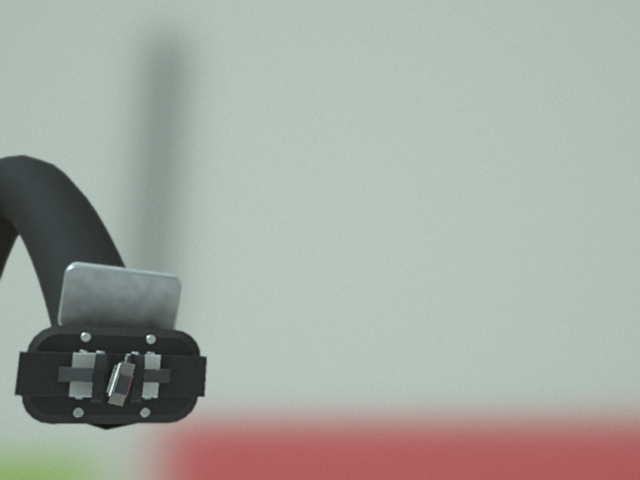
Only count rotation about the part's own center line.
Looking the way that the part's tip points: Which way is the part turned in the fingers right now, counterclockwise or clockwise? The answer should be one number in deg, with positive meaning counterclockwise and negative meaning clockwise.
12.7
